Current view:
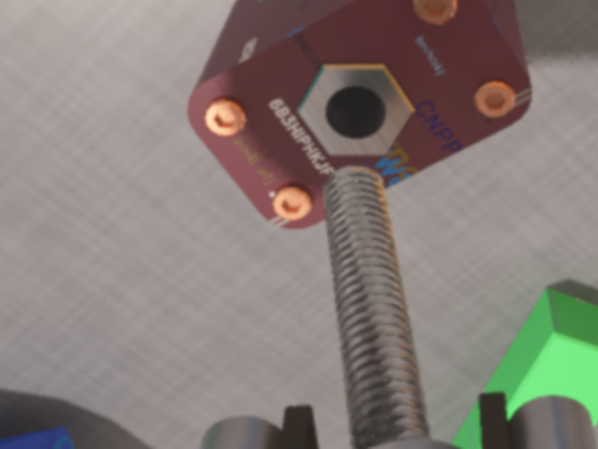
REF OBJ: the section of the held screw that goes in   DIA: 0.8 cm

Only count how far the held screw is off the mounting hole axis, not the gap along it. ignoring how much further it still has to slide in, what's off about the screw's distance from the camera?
it's too far
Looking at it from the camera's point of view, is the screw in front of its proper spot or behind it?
behind
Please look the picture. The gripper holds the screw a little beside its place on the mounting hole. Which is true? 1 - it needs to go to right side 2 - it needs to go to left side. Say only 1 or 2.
2
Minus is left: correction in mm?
-1 mm
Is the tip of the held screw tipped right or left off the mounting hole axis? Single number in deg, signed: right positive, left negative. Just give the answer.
-10
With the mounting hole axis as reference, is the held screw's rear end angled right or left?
right
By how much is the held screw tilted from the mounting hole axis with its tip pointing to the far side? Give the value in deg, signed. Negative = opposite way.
-6
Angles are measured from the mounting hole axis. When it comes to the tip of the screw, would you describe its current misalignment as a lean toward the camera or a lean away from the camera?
Toward
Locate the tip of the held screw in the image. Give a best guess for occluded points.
(353,187)
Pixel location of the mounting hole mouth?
(355,112)
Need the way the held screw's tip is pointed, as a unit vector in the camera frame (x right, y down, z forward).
[-0.21, -0.54, 0.81]
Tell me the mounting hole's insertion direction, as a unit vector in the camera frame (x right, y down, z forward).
[-0.05, -0.43, 0.90]
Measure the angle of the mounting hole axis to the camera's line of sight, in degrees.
29
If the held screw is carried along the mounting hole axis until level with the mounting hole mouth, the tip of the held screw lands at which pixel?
(359,135)
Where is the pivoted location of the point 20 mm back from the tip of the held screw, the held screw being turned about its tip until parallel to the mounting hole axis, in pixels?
(340,287)
